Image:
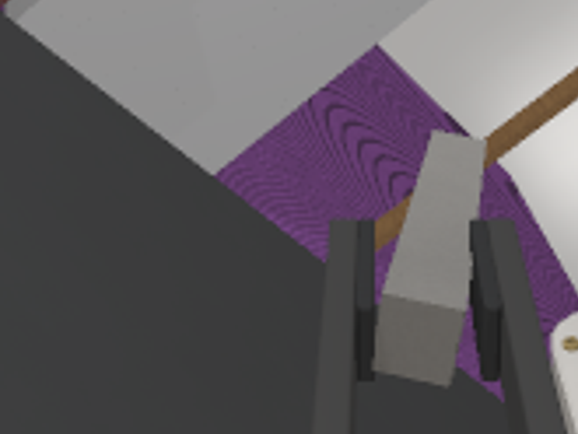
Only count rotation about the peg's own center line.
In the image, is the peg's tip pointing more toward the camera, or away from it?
Away

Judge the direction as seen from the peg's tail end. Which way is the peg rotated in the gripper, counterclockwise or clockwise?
Clockwise
